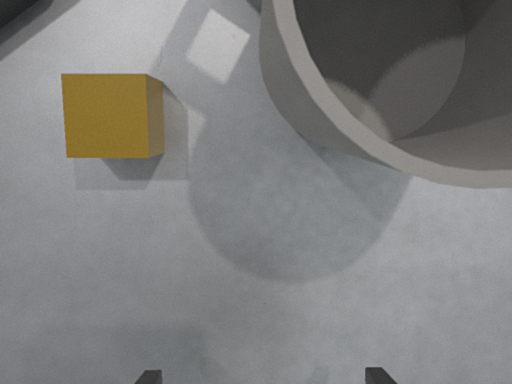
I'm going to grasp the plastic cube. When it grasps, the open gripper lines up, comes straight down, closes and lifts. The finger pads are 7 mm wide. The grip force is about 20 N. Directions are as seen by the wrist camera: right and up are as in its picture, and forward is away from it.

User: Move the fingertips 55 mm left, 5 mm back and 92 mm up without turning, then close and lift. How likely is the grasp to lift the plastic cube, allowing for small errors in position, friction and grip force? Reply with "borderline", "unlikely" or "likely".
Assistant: borderline

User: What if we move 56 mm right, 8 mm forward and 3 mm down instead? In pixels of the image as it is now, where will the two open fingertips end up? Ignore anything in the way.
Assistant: [315, 375] and [508, 373]

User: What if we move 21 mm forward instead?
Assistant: [173, 354] and [351, 352]
